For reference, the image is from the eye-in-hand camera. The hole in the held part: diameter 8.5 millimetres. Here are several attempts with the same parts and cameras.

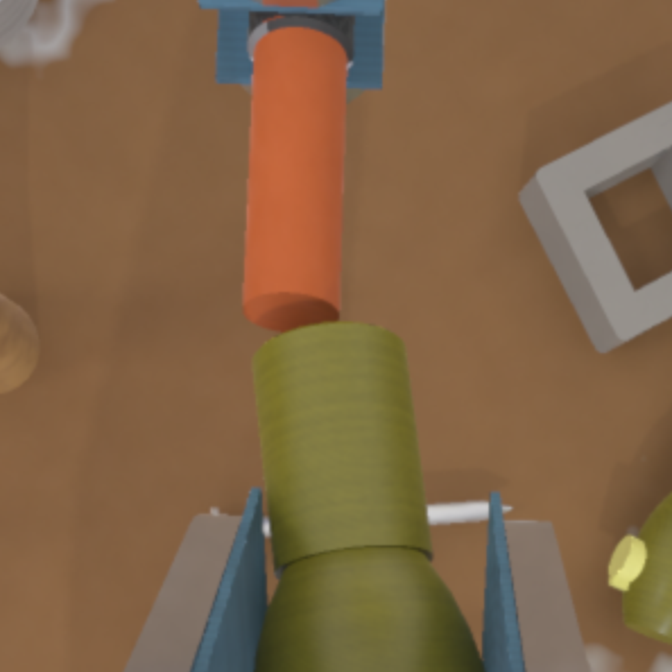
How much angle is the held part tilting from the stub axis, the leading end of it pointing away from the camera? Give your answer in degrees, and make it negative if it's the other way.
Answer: 2
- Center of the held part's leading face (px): (329, 355)
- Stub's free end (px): (291, 313)
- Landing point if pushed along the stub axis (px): (330, 326)

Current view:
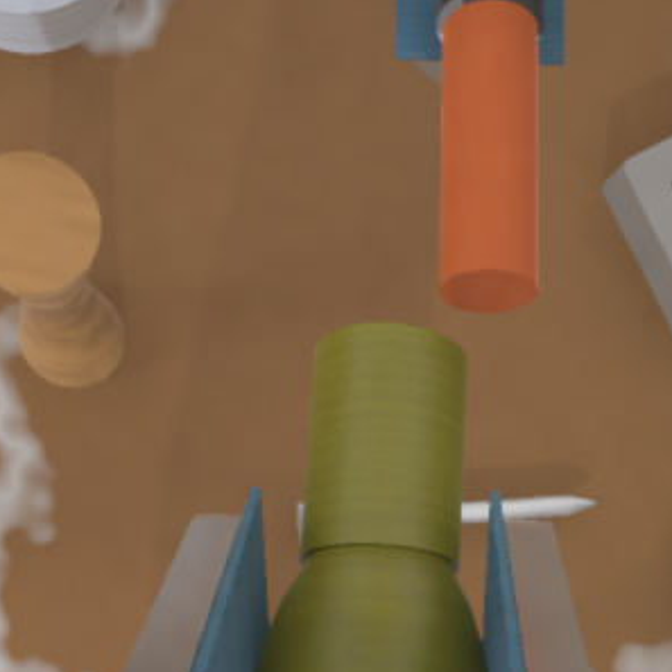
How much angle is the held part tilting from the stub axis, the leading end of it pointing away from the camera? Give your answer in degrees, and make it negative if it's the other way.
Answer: 3
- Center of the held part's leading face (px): (391, 356)
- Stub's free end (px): (488, 292)
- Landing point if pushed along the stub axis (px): (392, 320)

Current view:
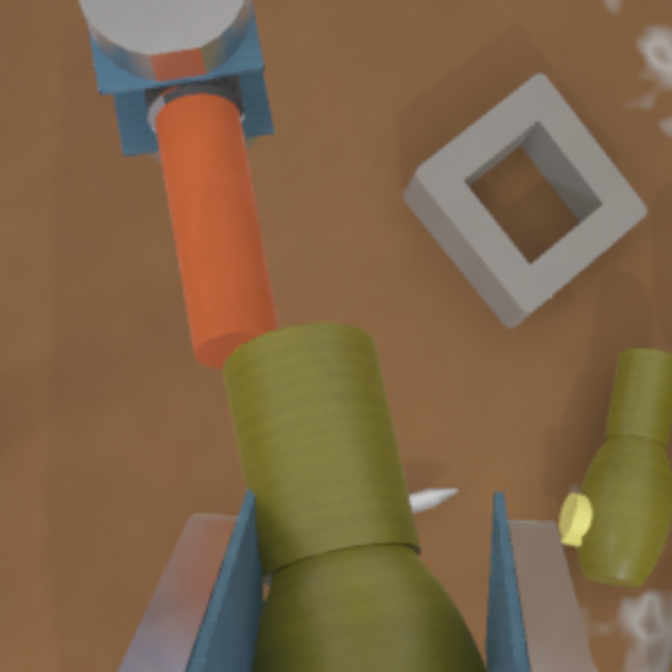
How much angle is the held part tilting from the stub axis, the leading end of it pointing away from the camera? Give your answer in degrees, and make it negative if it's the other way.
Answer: 0
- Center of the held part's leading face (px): (299, 356)
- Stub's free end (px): (238, 350)
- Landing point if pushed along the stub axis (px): (289, 303)

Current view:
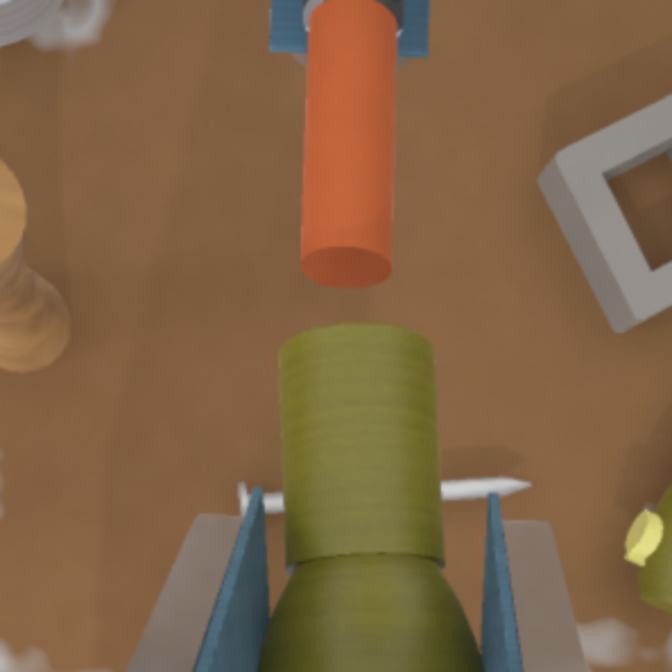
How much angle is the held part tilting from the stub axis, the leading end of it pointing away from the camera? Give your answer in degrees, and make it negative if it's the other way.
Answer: -1
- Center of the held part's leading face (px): (356, 351)
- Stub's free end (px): (346, 268)
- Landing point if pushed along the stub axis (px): (359, 256)

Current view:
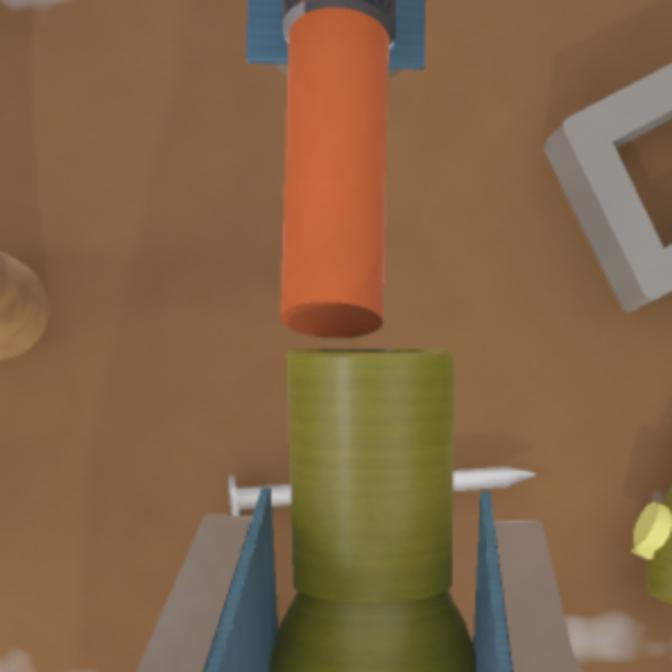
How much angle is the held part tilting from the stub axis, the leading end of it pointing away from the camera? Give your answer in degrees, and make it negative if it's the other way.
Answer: -21
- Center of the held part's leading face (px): (371, 350)
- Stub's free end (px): (332, 320)
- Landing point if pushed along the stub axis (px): (371, 321)

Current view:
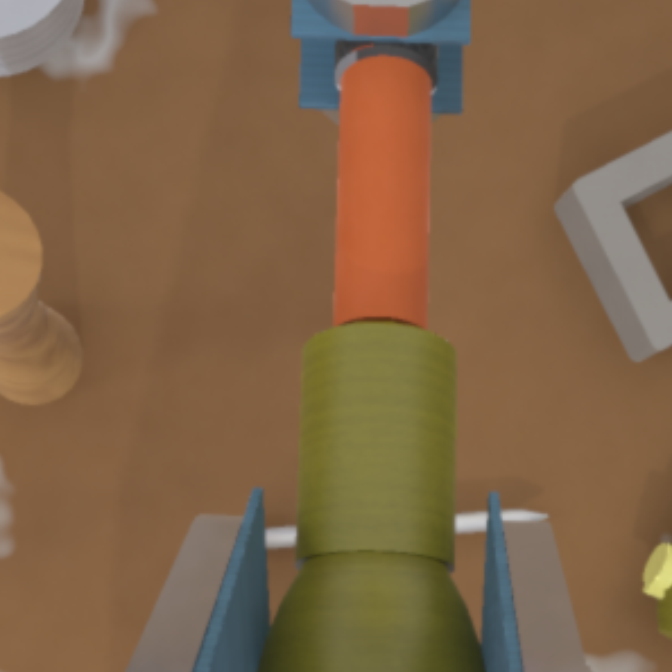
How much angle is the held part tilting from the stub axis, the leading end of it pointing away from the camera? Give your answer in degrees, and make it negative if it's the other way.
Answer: 0
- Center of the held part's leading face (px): (380, 352)
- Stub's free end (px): (380, 336)
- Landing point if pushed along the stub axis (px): (380, 336)
